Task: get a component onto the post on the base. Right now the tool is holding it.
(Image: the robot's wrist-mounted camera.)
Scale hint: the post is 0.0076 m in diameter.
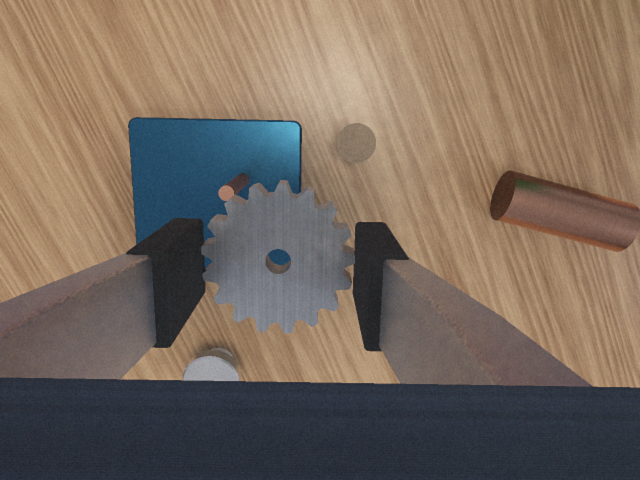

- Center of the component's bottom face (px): (280, 253)
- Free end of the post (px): (226, 193)
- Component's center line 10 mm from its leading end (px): (278, 261)
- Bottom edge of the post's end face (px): (226, 201)
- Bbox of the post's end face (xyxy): [218, 185, 234, 201]
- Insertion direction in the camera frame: [-0.01, -0.24, 0.97]
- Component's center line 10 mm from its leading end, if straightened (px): (278, 261)
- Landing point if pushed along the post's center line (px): (291, 211)
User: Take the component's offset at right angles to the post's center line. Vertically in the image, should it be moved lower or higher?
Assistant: Higher
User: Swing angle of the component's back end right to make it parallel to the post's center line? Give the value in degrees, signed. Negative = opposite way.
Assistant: 0.0
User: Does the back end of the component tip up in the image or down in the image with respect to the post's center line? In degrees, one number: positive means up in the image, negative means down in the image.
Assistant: 0.0
